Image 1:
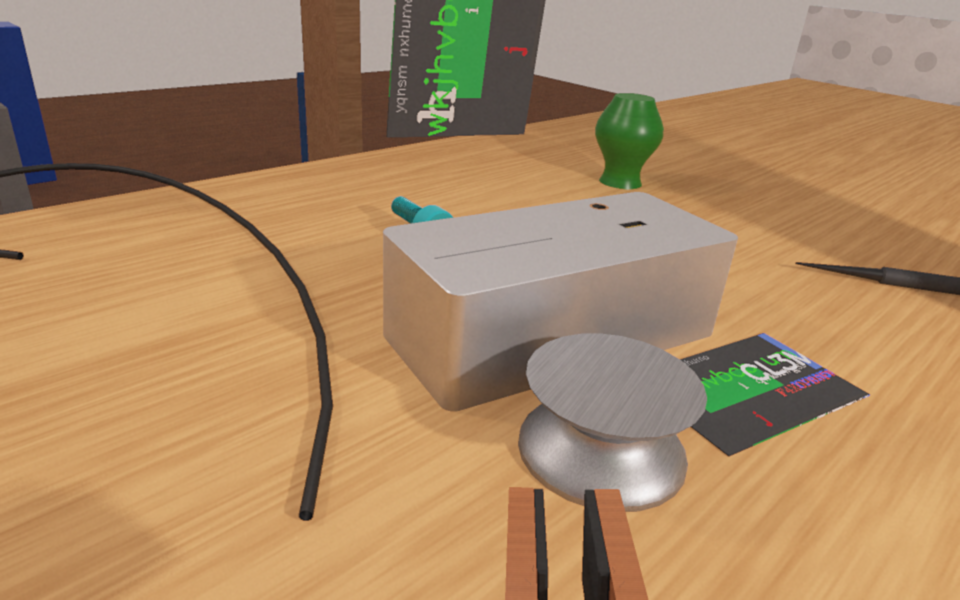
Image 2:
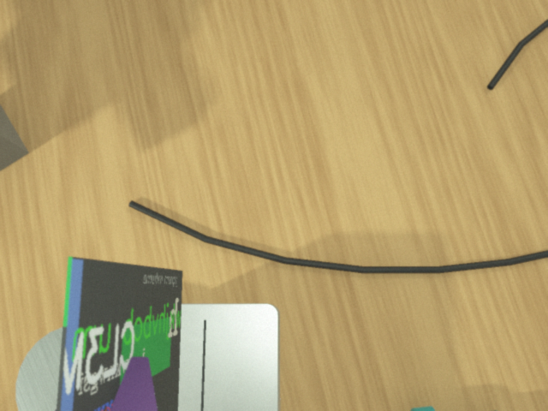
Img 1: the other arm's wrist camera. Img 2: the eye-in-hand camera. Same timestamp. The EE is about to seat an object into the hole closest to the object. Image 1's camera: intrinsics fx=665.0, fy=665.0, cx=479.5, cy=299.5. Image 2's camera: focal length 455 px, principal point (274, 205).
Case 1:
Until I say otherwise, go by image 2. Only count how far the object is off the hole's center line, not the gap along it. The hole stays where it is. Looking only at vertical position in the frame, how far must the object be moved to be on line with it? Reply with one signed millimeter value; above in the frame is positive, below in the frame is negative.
-20.0 mm
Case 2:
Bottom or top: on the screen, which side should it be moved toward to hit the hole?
bottom
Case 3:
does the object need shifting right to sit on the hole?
yes
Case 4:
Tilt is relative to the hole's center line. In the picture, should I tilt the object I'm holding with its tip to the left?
Yes
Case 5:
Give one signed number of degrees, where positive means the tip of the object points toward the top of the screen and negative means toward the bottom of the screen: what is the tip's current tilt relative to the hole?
3
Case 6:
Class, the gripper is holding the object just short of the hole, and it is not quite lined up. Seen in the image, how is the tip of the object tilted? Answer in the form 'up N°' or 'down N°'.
up 3°
